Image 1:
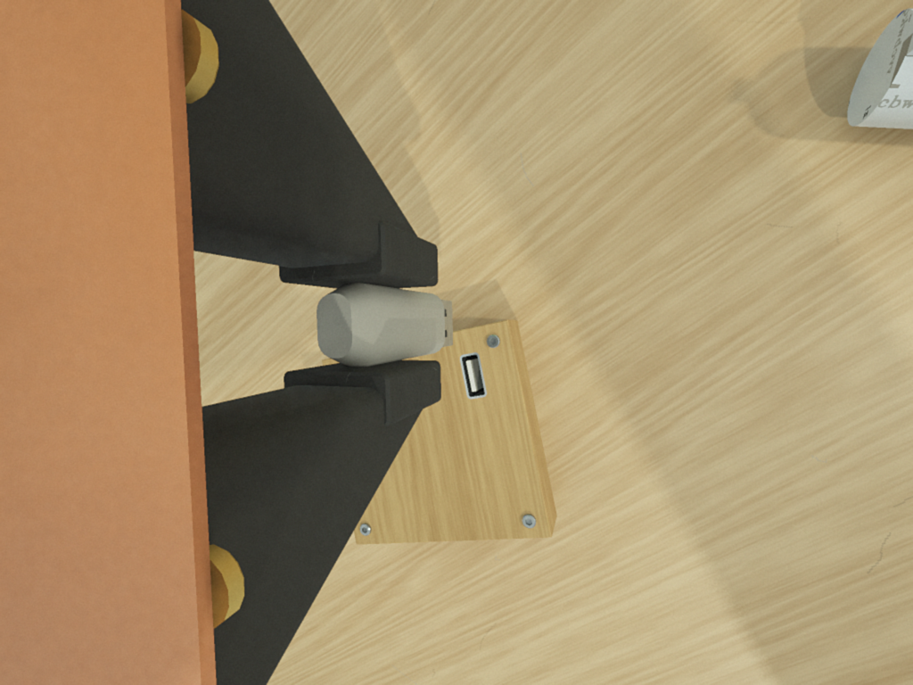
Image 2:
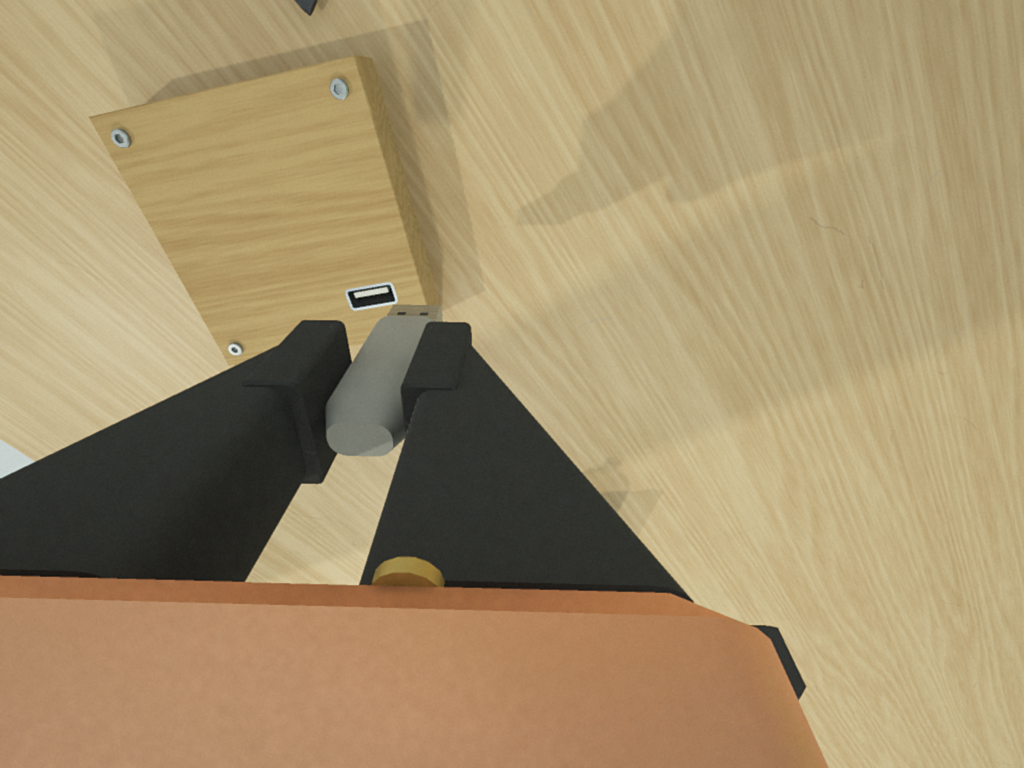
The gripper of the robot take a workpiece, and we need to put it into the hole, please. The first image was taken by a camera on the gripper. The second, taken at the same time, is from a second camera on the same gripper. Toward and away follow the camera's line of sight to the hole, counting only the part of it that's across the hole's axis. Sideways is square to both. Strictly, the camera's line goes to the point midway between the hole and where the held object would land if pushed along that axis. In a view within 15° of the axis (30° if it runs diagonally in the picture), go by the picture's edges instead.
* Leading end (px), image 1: [445, 323]
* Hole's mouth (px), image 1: [473, 375]
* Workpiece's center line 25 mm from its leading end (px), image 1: [403, 324]
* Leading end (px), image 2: [418, 313]
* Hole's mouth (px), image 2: [371, 296]
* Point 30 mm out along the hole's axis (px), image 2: [338, 346]
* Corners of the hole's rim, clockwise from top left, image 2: [346, 291], [390, 283], [396, 301], [353, 308]
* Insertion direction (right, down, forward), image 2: [0.01, -0.53, 0.85]
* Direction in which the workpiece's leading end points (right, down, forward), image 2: [0.03, -0.52, 0.85]
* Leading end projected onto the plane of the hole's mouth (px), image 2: [428, 288]
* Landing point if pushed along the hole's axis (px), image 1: [464, 323]

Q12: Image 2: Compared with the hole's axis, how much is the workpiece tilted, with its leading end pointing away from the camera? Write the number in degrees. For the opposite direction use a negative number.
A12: 0

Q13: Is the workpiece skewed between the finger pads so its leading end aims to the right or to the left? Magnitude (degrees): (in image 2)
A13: 0°

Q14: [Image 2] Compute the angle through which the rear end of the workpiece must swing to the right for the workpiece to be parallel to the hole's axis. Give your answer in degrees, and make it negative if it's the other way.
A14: 1

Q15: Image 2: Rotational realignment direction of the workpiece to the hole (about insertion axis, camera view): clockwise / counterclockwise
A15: counterclockwise

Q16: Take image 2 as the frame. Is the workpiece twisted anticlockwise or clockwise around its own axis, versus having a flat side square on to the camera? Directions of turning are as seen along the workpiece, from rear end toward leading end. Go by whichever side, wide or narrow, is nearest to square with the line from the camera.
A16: Anticlockwise

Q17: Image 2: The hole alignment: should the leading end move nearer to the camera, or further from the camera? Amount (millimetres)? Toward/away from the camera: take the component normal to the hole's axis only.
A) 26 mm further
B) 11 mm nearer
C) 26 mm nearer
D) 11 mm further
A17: D

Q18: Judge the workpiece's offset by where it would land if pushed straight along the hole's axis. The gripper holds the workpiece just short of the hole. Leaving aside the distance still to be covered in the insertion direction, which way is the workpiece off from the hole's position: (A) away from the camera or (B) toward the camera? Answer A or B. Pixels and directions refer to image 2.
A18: B
